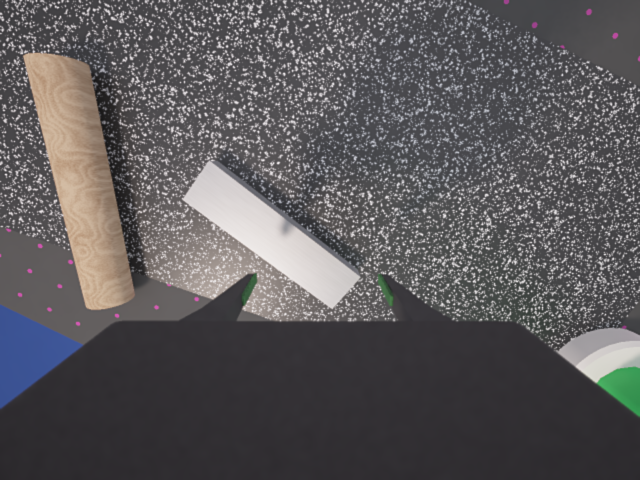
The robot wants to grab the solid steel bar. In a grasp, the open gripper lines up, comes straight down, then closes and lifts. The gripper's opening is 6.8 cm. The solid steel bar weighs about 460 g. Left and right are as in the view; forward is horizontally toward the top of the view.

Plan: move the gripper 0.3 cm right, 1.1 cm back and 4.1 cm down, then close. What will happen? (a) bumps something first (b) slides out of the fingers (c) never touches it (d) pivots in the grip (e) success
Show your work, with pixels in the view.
Open fingertips: [274, 270] and [369, 270]
Their height above the table: 0.7 cm
Way in: clear.
The fingers overlap it by 0.8 cm from their tips.
Width at the pads: 5.4 cm
Once gripped, the pads press on it about 20° from head-on.
Weight: about 460 g
Center of mass: [276, 237], 3.8 cm horizontally from the middle of where it's gripped
That's more twist than the pads can resist.
Answer: d
